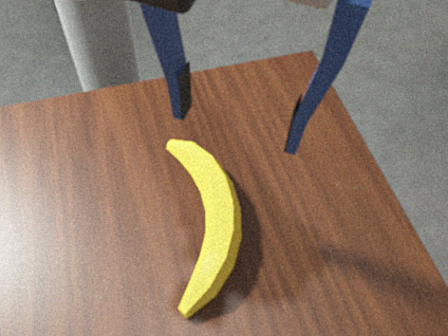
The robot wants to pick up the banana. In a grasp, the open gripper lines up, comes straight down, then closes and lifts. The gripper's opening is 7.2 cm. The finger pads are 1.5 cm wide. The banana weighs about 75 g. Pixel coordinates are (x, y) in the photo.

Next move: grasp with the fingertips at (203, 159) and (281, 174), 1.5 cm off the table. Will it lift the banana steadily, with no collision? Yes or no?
No
